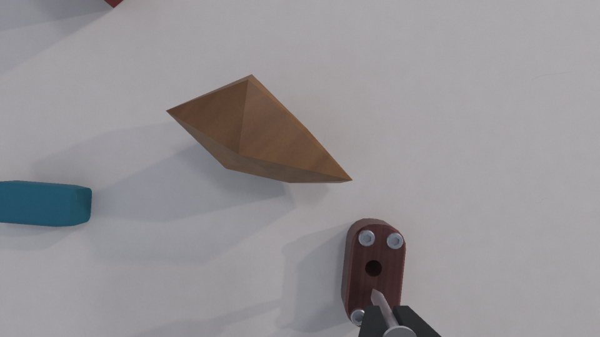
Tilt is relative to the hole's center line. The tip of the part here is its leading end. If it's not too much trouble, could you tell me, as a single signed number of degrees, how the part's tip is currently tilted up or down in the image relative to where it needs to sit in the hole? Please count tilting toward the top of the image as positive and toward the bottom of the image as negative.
+2°
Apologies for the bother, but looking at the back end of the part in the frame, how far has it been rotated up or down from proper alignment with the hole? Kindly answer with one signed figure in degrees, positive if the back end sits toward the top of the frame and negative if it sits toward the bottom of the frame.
-2°
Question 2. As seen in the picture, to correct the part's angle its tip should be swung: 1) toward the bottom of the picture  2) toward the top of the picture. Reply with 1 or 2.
1
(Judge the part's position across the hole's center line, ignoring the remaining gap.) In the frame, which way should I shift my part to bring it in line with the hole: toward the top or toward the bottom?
top
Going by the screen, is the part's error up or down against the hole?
The error is down on the screen.
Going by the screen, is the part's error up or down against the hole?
The error is down on the screen.
